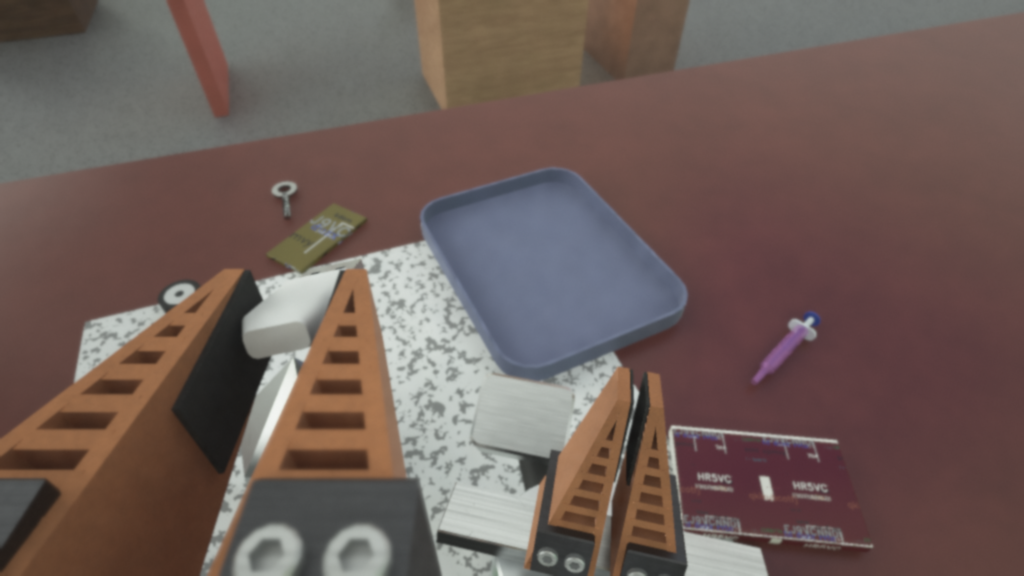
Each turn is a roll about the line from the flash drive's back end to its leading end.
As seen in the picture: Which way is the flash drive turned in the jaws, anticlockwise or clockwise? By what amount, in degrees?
anticlockwise, 11°
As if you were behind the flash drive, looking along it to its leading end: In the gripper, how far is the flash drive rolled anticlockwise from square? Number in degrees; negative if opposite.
11
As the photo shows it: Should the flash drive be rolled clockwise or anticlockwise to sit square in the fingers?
clockwise
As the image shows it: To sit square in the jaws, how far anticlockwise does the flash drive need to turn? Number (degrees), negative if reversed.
-11
